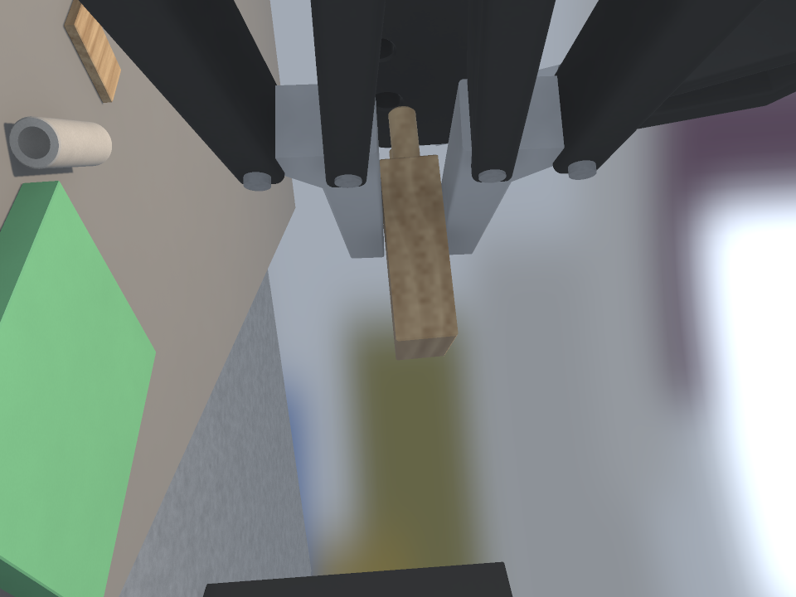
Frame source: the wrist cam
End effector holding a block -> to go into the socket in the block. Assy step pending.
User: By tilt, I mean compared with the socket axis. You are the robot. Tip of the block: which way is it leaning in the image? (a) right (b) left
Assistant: b

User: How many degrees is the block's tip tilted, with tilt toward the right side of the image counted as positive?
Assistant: -4°

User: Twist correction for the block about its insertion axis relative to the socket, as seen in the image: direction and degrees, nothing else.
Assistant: counterclockwise 5°

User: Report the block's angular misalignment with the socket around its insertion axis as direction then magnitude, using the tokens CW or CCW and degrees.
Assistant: CW 5

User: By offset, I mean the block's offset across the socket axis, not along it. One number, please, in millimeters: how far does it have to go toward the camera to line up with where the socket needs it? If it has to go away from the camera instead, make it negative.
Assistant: +6 mm

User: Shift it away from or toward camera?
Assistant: Toward

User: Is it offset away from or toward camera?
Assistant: Away

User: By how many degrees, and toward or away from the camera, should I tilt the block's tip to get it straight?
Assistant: 6 degrees, away from the camera.

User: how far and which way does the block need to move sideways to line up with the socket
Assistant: 4 mm left

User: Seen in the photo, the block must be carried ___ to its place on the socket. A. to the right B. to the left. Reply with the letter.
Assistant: B

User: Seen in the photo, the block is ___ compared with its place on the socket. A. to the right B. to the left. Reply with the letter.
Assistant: A
